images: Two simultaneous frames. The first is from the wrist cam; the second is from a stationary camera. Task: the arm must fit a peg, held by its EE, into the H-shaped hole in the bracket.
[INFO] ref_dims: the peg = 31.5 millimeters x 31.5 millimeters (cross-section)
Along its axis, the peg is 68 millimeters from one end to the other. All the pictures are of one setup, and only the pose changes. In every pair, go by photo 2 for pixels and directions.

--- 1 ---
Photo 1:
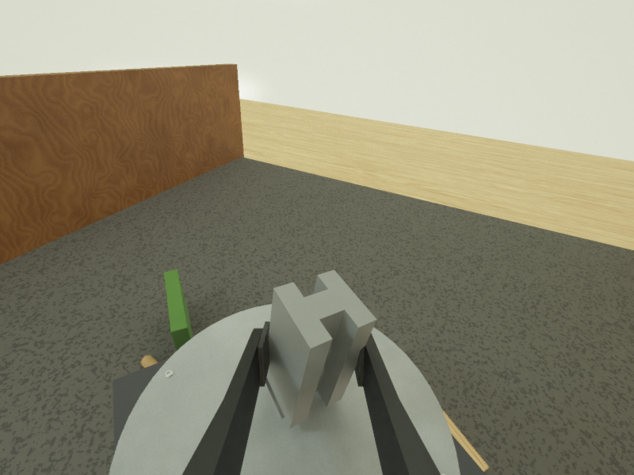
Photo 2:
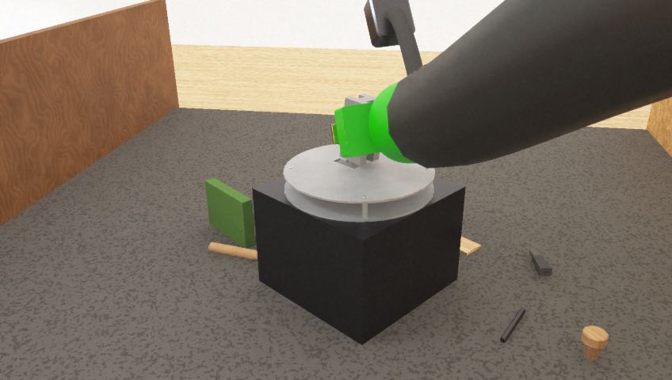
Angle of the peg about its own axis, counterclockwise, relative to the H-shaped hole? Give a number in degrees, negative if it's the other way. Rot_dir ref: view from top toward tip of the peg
1
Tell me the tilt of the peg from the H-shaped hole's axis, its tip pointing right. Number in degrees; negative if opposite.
-6
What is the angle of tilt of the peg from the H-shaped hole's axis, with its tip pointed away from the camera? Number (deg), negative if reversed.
0
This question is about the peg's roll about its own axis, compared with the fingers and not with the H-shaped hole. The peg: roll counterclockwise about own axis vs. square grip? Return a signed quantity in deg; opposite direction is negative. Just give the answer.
30
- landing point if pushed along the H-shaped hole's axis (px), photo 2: (359, 162)
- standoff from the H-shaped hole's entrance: 6.0 mm

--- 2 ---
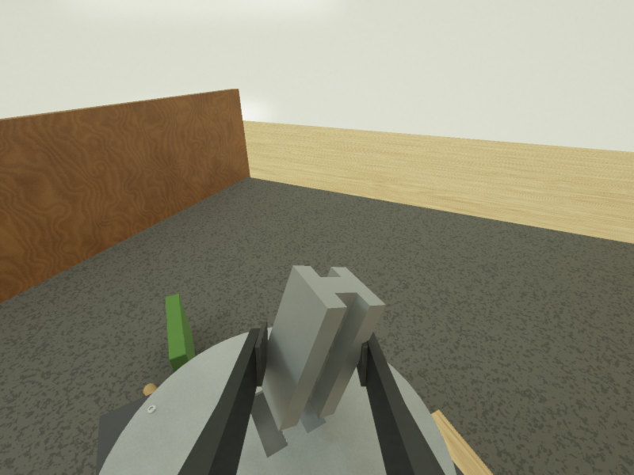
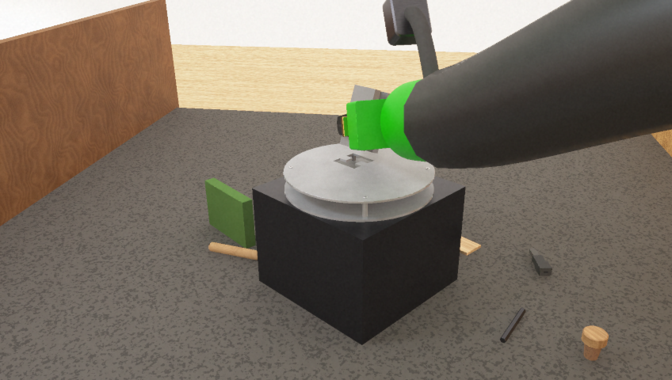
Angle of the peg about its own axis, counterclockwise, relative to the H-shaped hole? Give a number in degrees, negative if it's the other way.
-2
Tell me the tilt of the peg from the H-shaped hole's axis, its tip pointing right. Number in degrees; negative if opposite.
-14
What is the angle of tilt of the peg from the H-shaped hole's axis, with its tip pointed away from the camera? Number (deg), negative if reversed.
-17
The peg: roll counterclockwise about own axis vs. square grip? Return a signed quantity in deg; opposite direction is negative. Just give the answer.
29
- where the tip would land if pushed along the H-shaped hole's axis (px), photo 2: (358, 159)
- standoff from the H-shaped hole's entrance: 13.7 mm

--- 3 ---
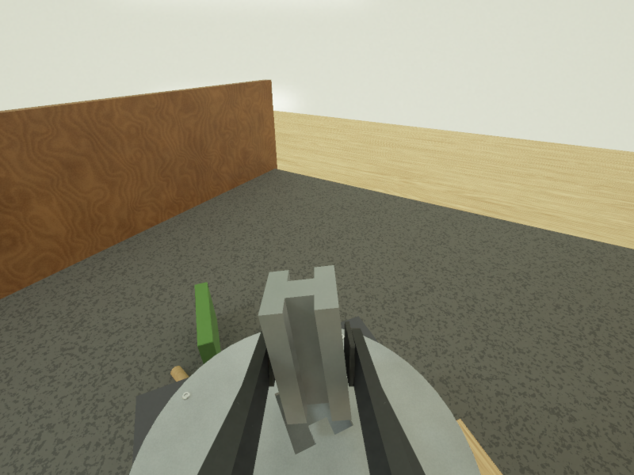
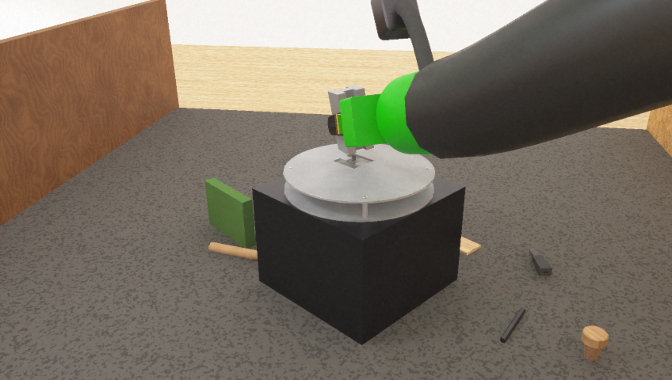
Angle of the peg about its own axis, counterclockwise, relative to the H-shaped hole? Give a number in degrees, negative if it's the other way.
-24
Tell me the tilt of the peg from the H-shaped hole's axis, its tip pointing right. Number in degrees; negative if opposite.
10
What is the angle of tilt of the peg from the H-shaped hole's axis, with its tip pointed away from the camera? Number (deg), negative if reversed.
-4
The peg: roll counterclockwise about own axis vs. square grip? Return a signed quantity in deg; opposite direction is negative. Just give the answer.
0
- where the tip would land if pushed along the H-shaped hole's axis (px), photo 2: (356, 159)
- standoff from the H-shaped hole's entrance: 13.7 mm
